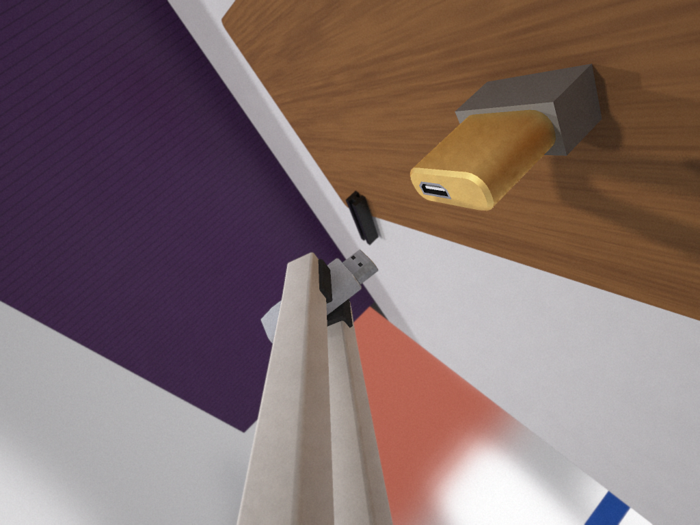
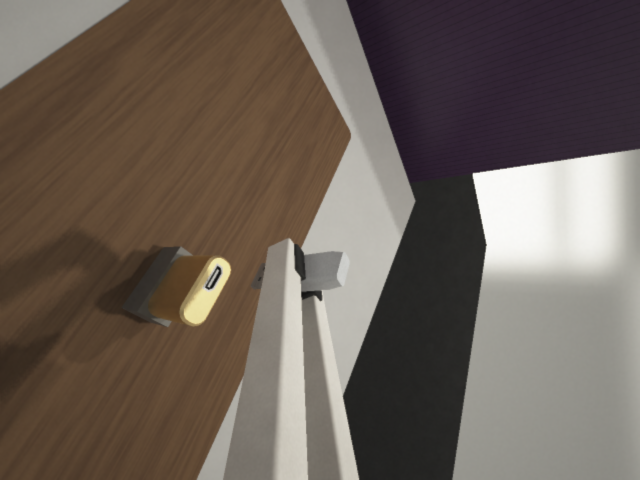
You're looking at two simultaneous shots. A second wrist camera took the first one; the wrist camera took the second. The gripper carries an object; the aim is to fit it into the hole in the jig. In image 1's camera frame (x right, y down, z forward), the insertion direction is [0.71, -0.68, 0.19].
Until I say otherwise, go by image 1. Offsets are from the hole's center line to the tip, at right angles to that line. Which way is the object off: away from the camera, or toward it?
away
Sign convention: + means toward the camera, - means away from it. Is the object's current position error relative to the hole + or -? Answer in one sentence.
The error is -.
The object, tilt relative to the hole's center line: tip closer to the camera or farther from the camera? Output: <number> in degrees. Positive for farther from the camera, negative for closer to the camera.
-6
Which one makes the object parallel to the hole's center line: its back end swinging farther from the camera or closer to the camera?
Closer
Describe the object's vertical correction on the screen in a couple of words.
Move it up
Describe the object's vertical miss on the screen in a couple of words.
Too far down
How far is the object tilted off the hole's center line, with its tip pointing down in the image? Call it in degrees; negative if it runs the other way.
7
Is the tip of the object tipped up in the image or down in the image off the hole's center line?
Down
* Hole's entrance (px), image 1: [433, 189]
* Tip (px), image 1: [368, 258]
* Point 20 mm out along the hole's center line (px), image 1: [399, 222]
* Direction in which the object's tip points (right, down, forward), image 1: [0.79, -0.61, 0.08]
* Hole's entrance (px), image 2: [214, 278]
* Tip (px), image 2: [258, 277]
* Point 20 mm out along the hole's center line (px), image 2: [236, 279]
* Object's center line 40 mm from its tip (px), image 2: [328, 270]
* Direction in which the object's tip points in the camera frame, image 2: [-0.86, 0.12, 0.50]
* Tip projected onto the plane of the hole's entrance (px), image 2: [212, 274]
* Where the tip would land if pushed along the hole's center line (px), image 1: [434, 194]
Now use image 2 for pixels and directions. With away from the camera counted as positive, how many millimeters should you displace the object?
2 mm
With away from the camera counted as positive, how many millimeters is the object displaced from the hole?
-2 mm
